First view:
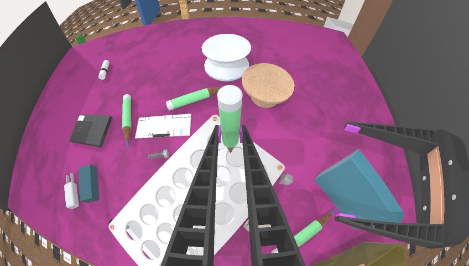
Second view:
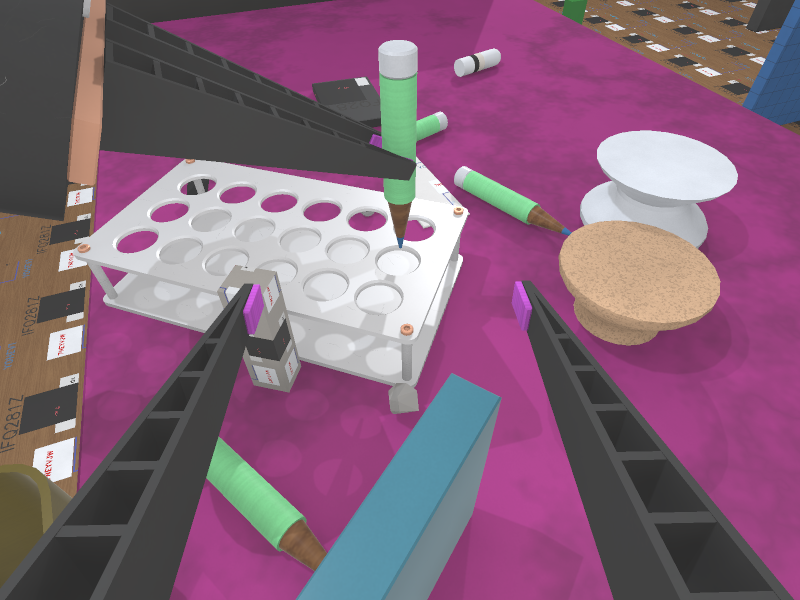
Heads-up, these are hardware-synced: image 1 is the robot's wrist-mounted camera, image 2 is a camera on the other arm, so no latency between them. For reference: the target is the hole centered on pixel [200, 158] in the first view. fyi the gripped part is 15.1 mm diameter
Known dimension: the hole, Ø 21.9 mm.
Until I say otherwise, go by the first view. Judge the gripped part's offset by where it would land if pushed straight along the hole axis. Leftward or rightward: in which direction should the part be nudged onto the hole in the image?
Leftward
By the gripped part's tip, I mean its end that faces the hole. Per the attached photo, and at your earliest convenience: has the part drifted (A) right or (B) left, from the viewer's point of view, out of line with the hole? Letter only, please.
A
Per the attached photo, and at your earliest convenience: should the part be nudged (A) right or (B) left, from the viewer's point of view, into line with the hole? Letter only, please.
B
